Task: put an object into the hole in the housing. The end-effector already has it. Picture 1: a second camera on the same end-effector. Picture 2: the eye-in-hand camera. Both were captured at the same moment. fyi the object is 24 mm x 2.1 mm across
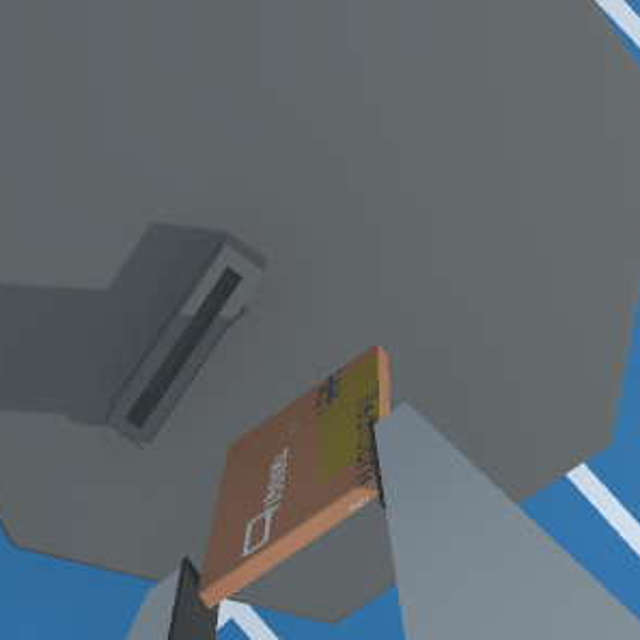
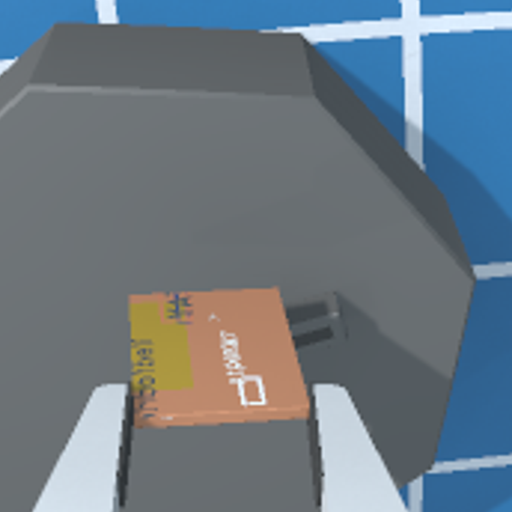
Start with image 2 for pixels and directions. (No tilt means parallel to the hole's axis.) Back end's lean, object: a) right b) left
a
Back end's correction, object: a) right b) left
b
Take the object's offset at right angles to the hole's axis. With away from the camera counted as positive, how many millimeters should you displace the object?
14 mm
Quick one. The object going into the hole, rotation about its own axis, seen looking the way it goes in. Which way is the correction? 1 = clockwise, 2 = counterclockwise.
2
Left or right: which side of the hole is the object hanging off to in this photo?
left
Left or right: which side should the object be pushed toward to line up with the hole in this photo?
right
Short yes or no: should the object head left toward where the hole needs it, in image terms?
No
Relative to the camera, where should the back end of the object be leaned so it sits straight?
Away from the camera
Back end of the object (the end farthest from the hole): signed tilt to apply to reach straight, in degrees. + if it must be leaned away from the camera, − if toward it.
2°
